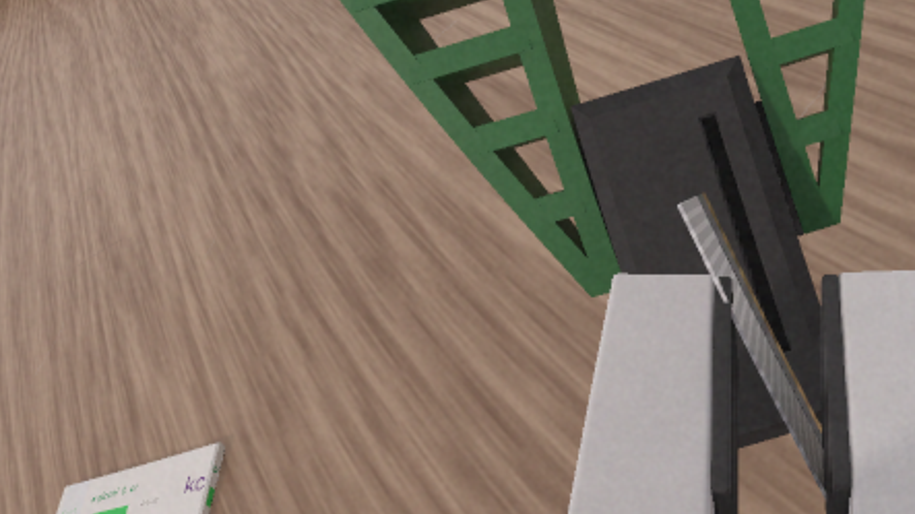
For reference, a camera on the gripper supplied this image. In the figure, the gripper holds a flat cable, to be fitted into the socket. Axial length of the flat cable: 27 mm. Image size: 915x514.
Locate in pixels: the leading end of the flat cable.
(765, 321)
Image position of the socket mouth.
(745, 235)
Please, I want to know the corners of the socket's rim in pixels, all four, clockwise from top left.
(700, 118), (714, 114), (791, 350), (777, 355)
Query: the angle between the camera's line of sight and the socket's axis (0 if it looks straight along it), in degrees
4 deg
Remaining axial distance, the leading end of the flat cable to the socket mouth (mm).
Unclear when looking along the axis: about 13 to 27 mm. A look from the side would settle it.
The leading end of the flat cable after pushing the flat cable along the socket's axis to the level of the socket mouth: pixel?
(766, 295)
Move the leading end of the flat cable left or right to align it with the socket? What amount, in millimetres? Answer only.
left, 2.5 mm
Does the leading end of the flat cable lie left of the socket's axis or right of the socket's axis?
right
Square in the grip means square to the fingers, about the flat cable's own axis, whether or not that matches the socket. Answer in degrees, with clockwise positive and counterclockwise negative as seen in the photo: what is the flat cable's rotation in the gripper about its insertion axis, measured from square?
-25°
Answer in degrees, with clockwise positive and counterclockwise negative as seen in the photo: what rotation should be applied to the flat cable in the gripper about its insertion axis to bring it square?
+25°
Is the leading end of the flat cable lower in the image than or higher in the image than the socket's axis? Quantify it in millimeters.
lower, 7.1 mm
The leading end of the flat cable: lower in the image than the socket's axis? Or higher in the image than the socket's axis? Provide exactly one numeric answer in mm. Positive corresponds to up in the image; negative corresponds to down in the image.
-7.1
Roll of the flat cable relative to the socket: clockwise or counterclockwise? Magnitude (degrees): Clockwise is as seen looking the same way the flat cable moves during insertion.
counterclockwise, 8 deg
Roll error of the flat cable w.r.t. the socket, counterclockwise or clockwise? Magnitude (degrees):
counterclockwise, 8 deg
